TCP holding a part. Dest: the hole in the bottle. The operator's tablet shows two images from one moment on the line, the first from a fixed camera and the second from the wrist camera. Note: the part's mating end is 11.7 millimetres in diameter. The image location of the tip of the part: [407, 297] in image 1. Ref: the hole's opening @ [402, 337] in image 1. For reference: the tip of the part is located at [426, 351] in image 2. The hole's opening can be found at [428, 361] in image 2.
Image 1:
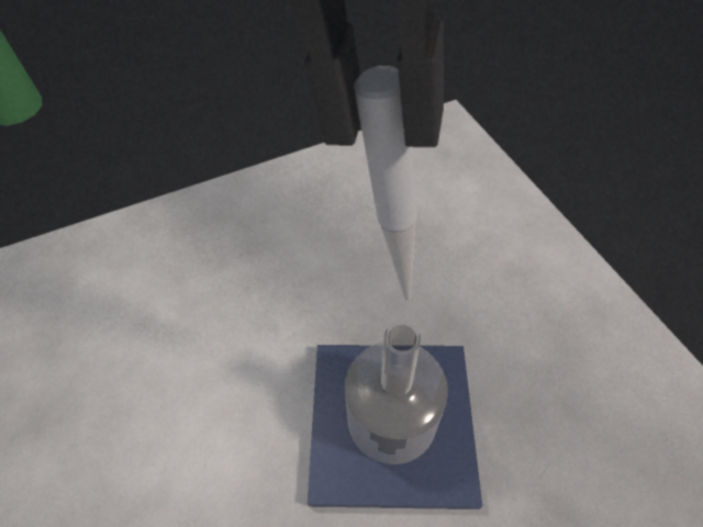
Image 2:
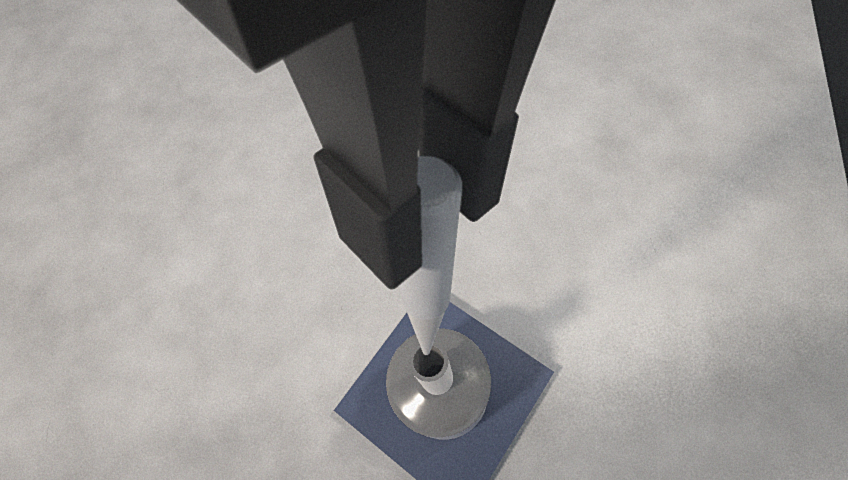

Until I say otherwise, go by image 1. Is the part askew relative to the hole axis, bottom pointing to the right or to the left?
Right
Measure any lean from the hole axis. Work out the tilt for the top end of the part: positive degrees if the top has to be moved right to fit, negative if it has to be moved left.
+8°
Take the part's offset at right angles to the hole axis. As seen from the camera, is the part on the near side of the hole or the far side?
far
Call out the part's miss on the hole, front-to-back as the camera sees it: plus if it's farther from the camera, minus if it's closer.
+2.5 mm
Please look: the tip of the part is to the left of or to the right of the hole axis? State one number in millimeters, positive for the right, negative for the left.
0.0
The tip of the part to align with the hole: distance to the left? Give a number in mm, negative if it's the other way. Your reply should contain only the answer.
0.0
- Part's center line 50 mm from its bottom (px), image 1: [396, 212]
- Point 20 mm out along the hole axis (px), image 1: [405, 315]
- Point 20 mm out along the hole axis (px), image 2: [423, 351]
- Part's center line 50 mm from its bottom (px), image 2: [425, 294]
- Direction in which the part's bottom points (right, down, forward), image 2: [0.00, 0.50, 0.86]
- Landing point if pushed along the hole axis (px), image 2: [432, 365]
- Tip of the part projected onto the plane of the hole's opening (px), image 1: [403, 332]
